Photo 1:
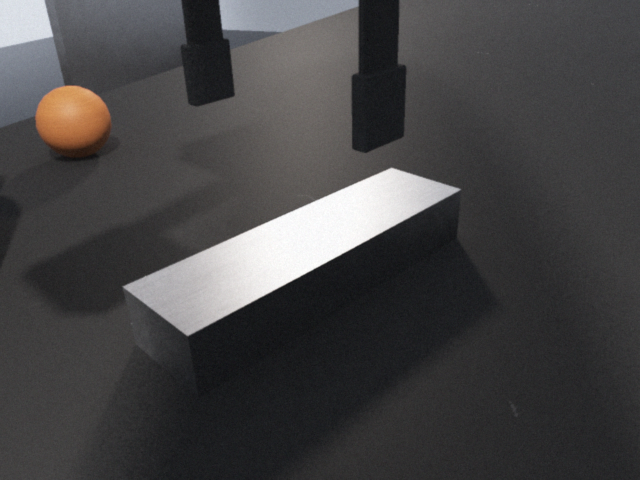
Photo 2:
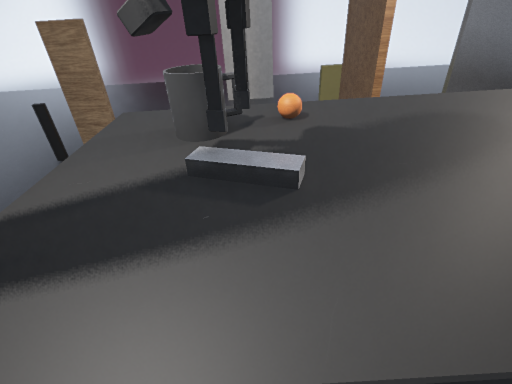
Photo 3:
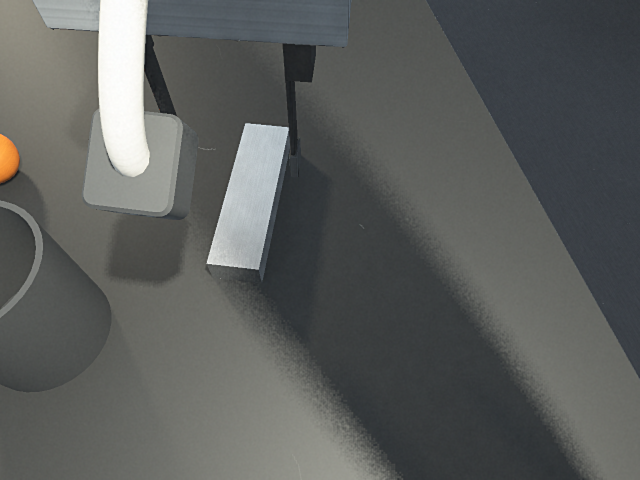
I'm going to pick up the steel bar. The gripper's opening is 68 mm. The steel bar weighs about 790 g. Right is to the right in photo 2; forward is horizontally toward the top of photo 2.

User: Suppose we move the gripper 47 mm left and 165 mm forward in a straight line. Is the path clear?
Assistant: No.
